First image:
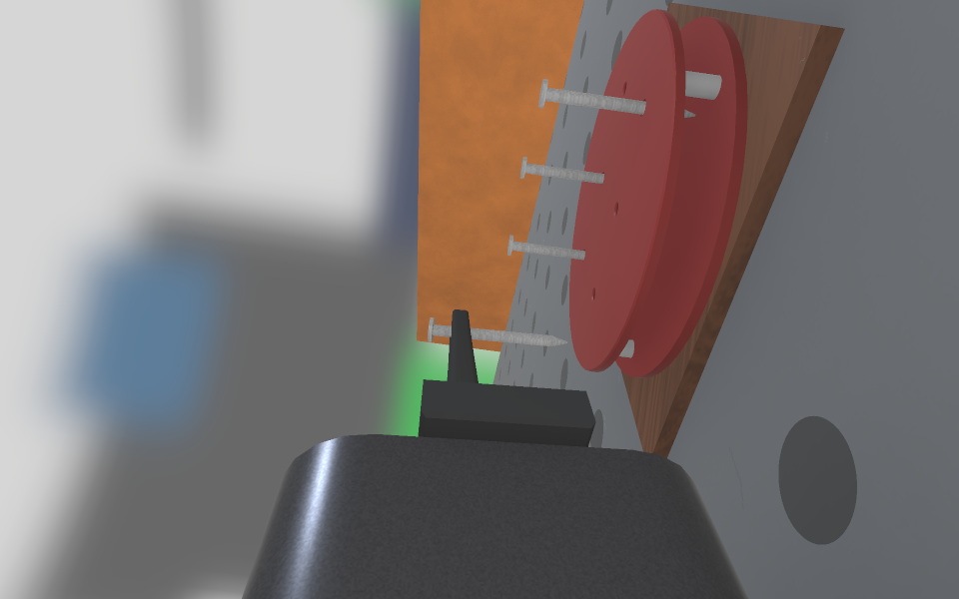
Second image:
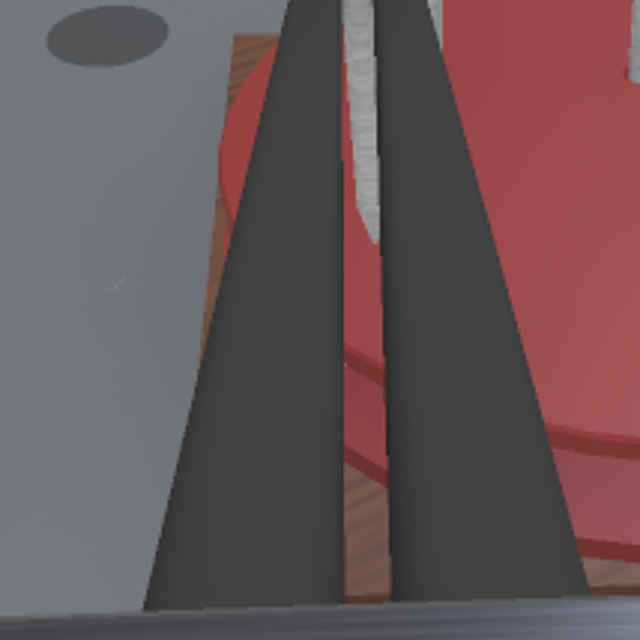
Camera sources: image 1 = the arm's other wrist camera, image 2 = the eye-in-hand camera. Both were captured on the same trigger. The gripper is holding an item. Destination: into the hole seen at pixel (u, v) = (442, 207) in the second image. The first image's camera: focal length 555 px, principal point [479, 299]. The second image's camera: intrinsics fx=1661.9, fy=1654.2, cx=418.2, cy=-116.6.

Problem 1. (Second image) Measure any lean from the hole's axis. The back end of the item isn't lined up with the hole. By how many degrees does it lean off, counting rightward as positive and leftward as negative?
-3°
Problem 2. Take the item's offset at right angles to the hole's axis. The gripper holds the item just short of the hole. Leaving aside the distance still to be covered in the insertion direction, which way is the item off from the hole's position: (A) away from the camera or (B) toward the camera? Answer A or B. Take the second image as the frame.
B
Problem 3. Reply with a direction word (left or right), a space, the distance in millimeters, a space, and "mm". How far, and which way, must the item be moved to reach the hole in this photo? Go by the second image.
right 6.7 mm
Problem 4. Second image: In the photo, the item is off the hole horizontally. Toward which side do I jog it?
The right side
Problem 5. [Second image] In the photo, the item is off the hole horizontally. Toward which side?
The left side
